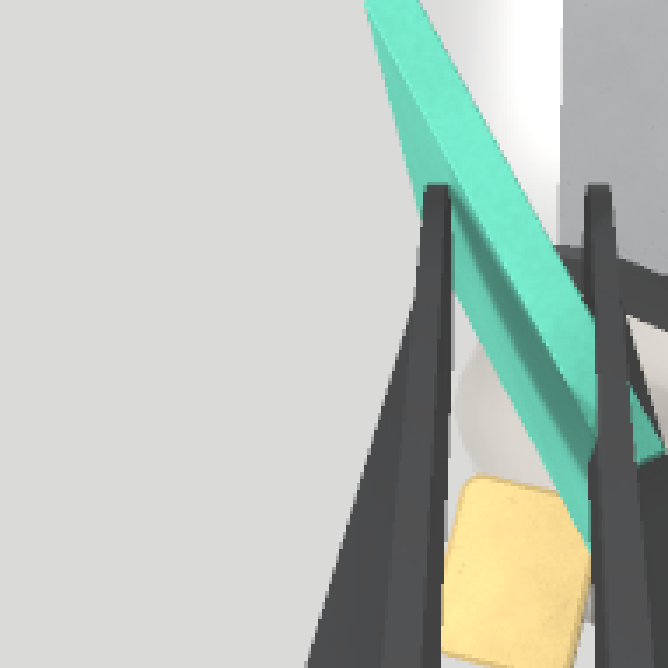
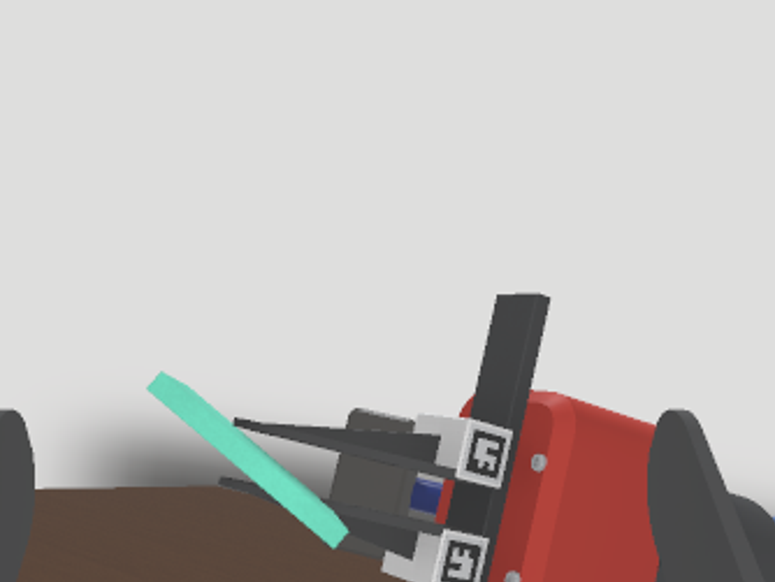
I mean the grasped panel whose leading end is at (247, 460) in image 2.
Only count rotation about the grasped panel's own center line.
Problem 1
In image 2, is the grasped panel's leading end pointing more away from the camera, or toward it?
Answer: toward
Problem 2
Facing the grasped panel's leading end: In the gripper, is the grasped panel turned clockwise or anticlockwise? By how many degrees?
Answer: clockwise, 27.2 degrees
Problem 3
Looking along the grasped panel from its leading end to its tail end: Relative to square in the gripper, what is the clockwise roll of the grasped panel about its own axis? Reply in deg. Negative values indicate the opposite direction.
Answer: +27.2
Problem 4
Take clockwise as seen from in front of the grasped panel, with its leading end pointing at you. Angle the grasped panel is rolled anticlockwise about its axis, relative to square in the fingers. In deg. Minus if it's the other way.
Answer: -27.2
